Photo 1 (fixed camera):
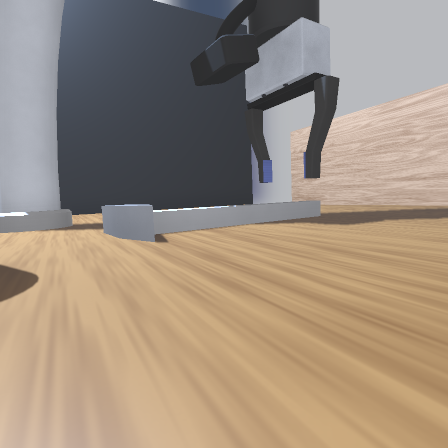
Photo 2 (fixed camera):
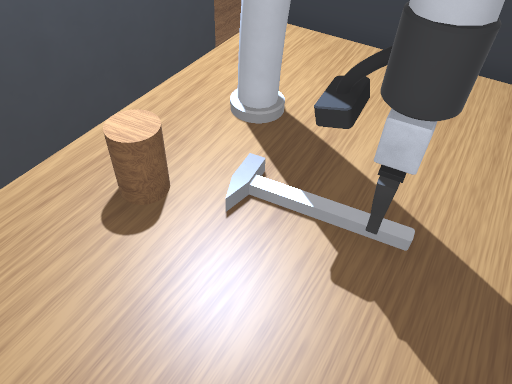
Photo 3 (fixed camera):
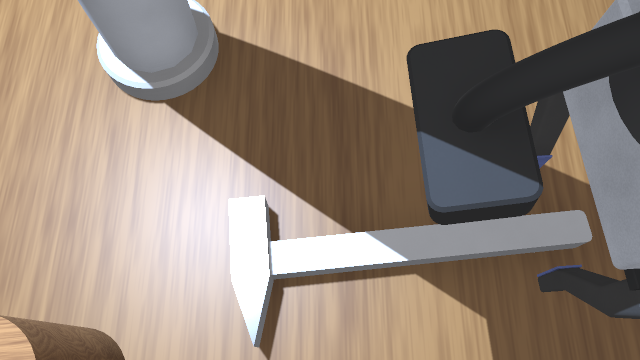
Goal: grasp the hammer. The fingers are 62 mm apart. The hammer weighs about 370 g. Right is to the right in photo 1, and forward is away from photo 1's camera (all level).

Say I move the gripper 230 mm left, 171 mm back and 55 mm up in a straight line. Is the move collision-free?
No.
